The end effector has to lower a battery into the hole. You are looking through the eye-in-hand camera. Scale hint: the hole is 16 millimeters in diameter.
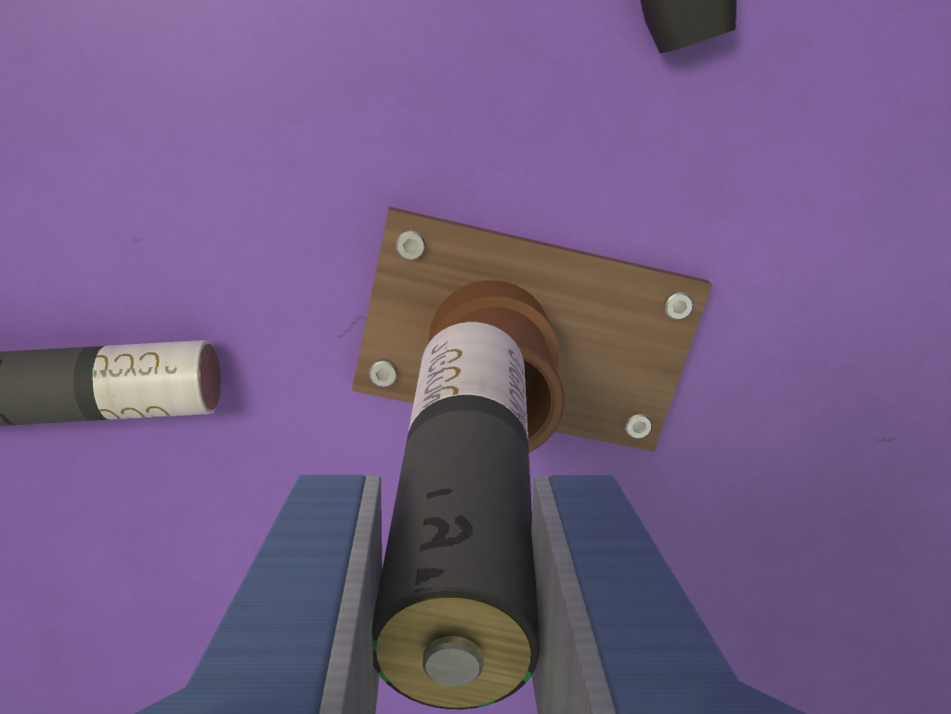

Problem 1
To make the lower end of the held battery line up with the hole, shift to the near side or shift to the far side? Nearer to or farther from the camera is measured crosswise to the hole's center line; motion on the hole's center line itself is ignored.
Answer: far side

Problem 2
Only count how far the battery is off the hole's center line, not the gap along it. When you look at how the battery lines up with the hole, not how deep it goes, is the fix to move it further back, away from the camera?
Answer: Yes

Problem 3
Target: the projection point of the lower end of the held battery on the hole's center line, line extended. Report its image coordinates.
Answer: (509, 442)

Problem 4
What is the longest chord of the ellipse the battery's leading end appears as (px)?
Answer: 102 px

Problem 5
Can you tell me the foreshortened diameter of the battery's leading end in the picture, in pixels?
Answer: 90 px

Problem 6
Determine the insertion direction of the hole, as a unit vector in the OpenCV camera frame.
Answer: [-0.05, -0.34, 0.94]

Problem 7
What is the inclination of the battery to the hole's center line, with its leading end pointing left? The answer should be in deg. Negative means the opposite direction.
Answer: -5

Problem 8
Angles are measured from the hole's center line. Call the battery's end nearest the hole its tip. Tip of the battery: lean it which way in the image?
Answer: Left

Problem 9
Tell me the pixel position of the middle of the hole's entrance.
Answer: (502, 403)

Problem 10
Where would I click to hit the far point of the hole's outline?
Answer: (508, 447)

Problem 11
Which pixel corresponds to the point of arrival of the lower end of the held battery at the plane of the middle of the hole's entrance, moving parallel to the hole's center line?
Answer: (469, 335)

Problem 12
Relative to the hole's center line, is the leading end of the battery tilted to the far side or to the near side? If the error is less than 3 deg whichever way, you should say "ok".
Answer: near side

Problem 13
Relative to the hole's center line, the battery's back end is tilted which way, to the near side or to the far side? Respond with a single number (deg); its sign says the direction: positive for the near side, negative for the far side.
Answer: -7

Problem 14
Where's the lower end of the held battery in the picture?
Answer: (472, 367)
